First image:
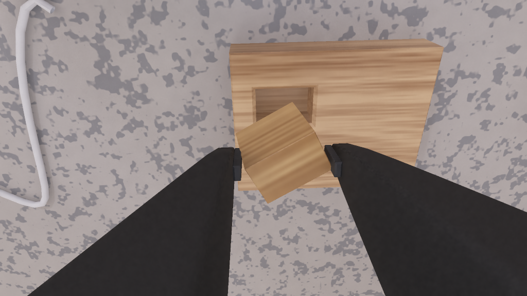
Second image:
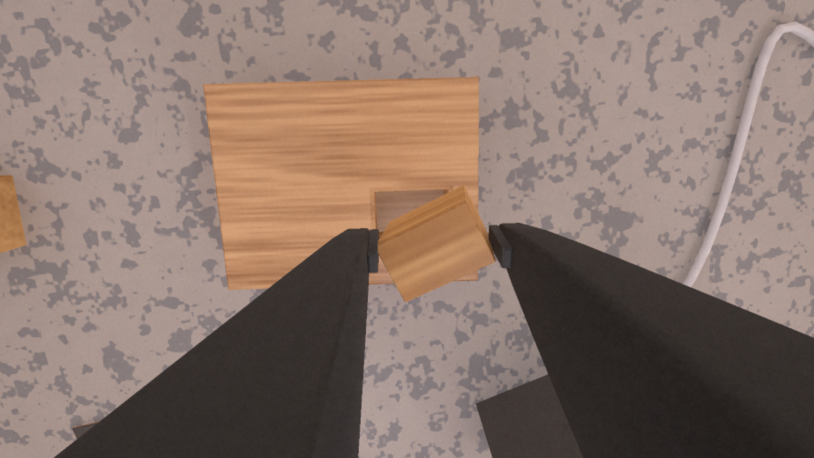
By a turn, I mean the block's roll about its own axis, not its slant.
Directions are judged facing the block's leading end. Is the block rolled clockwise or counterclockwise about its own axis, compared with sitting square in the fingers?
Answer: Clockwise
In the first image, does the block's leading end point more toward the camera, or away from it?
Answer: Away
